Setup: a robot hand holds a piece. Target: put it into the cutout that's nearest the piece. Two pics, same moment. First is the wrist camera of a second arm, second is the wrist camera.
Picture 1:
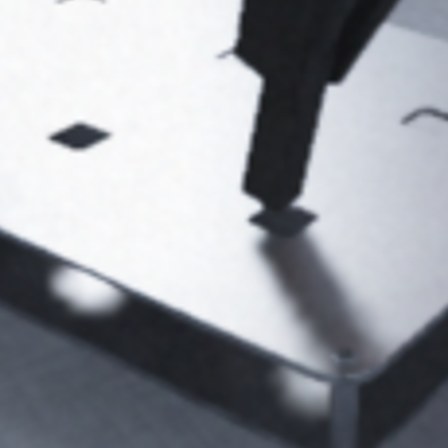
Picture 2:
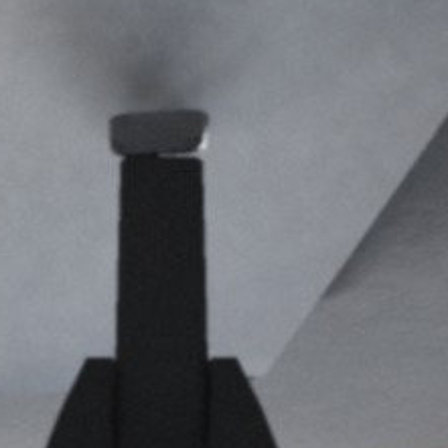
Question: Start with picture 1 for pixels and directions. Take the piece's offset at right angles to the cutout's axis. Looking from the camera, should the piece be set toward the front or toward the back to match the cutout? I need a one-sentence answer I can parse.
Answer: It should be set toward the front.
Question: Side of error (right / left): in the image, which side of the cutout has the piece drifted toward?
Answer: Left
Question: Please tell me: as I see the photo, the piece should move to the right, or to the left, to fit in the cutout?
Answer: To the right
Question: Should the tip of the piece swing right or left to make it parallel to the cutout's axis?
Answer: right
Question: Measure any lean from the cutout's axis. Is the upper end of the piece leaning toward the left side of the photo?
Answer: No
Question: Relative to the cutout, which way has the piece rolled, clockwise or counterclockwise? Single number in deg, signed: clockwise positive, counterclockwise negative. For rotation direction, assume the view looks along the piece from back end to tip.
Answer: 0
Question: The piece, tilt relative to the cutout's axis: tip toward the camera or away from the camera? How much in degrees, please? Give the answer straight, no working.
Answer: 3 deg away
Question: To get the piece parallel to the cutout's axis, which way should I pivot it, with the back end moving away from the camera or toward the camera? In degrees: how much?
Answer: 3 deg away
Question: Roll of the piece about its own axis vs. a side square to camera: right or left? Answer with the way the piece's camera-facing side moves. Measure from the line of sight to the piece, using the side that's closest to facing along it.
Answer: left
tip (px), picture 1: [270, 194]
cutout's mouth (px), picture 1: [282, 218]
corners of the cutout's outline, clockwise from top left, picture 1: [242, 220], [278, 198], [322, 215], [288, 239]
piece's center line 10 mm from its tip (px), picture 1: [279, 152]
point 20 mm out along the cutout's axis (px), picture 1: [283, 129]
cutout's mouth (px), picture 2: [158, 134]
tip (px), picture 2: [161, 177]
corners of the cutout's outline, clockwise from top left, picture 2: [108, 115], [207, 109], [202, 152], [113, 157]
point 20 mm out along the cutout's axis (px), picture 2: [170, 290]
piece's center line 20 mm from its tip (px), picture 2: [161, 325]
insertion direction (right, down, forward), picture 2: [-0.07, -0.99, 0.13]
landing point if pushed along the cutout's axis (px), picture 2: [159, 145]
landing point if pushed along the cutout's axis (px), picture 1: [270, 213]
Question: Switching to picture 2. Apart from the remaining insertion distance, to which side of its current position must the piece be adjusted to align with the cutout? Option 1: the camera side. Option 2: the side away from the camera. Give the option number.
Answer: 1
